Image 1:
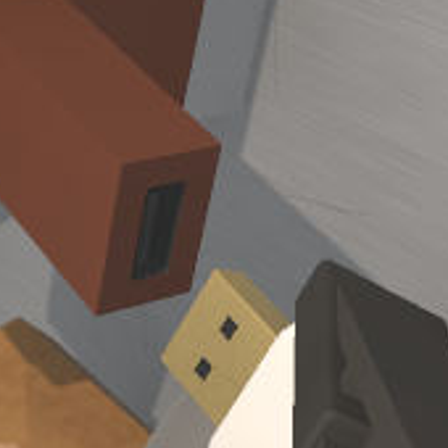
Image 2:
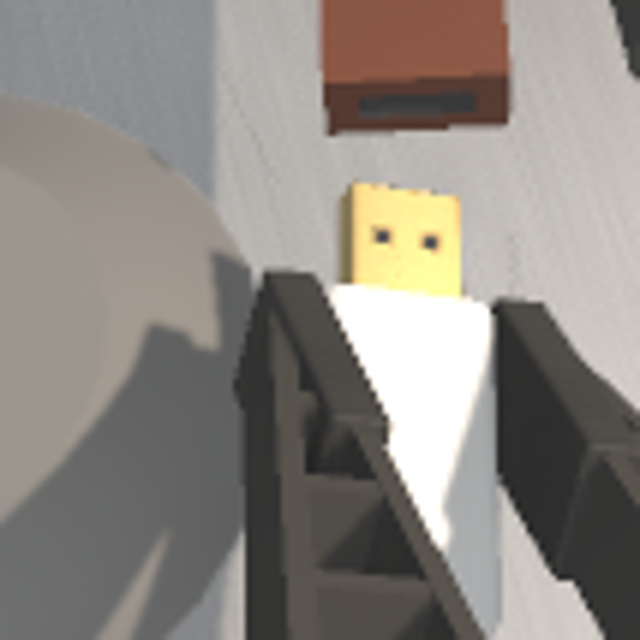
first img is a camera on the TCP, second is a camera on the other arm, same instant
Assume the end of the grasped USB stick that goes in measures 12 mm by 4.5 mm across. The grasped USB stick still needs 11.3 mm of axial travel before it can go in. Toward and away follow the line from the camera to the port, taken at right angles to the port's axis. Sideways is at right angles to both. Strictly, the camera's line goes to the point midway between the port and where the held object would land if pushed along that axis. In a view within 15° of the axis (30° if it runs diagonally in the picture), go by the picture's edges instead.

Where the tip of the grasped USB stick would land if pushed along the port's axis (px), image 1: (143, 253)
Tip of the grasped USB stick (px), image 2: (399, 196)
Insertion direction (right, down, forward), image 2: [-0.04, -0.81, 0.59]
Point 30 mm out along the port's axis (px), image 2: (434, 371)
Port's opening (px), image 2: (417, 105)
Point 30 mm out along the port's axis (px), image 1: (326, 405)
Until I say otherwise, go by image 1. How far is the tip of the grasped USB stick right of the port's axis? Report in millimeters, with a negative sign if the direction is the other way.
-2.7
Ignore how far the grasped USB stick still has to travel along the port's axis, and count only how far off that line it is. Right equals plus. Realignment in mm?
2.7 mm
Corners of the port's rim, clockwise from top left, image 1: (147, 188), (187, 180), (168, 272), (129, 282)
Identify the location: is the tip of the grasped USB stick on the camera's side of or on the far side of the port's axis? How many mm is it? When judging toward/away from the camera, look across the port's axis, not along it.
0.9 mm to the far side
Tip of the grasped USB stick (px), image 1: (200, 314)
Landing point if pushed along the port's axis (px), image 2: (394, 100)
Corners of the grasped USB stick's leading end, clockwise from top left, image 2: (352, 180), (460, 196), (445, 213), (338, 197)
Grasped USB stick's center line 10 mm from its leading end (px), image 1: (255, 376)
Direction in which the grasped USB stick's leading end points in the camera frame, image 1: [-0.59, -0.49, 0.64]
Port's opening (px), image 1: (158, 232)
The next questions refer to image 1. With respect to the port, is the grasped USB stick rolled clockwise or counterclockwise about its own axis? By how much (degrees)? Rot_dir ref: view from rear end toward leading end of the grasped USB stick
21° clockwise
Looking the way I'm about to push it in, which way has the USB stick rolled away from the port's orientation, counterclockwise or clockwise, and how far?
Clockwise, 21°.
